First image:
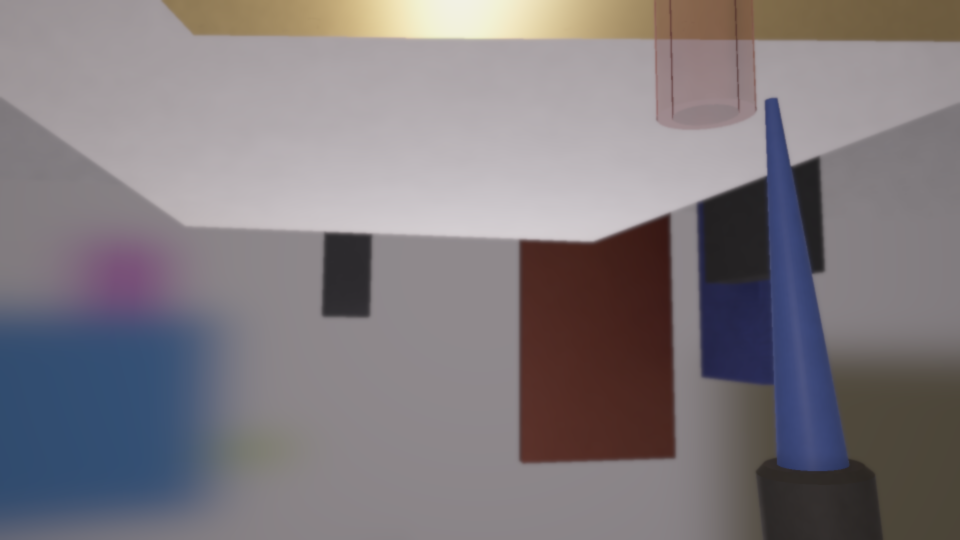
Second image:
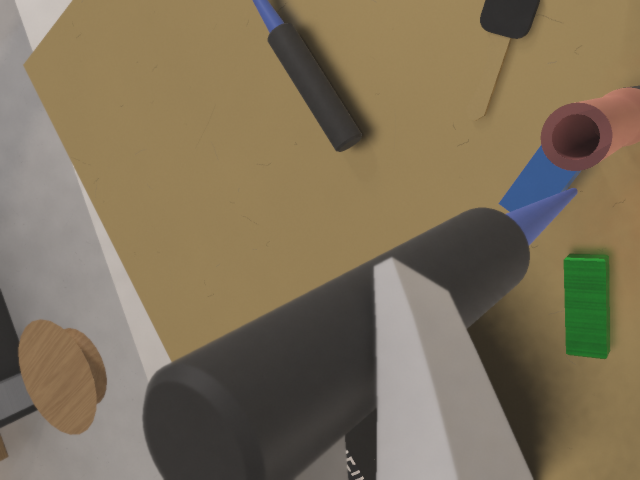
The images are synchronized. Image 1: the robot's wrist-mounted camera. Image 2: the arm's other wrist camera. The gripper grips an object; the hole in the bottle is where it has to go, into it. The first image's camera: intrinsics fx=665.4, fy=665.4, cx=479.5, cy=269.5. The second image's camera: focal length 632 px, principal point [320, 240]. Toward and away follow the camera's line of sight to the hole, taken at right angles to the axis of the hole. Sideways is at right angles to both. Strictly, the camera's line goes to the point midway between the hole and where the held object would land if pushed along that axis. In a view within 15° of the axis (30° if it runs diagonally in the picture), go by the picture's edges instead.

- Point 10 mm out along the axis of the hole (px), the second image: [564, 141]
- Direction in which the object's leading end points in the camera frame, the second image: [0.59, -0.25, 0.77]
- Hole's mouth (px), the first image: [705, 115]
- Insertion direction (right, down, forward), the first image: [0.01, -0.99, 0.10]
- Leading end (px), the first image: [771, 99]
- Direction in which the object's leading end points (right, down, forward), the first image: [-0.07, -0.99, 0.10]
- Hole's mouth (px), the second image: [575, 137]
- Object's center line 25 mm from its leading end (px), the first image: [792, 289]
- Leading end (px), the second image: [573, 191]
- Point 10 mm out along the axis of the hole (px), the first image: [707, 182]
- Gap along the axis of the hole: 1.2 mm
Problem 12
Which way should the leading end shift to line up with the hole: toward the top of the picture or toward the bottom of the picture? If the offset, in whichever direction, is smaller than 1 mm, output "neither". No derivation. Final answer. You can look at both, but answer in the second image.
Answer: Up
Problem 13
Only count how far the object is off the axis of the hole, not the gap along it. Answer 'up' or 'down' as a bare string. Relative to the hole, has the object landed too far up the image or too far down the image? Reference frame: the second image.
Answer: down
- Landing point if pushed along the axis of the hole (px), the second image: [574, 190]
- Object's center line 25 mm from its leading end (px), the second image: [534, 218]
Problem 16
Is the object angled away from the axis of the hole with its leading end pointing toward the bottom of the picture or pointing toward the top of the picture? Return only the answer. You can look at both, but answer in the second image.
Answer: Up
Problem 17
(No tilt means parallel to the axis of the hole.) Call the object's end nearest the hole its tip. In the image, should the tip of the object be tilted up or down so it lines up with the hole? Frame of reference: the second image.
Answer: down
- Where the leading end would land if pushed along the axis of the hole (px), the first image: [770, 91]
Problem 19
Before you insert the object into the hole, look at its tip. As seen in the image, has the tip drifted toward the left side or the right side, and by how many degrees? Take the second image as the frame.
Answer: The right side, 4 degrees
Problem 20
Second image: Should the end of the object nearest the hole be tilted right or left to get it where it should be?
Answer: left
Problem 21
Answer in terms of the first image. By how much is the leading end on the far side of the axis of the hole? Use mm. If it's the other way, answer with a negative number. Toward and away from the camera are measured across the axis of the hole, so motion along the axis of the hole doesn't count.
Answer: -7.1
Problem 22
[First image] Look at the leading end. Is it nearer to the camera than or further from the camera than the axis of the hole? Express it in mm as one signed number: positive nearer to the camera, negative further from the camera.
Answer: 7.1
